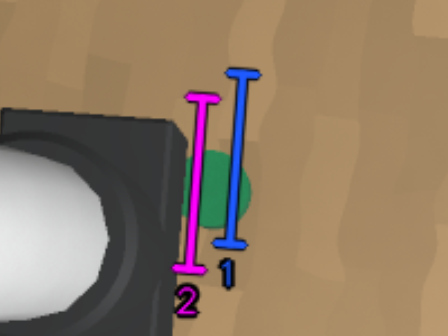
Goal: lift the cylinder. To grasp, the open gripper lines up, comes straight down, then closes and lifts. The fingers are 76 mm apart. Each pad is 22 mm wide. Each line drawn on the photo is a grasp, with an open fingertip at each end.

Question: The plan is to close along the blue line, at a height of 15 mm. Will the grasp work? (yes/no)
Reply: yes
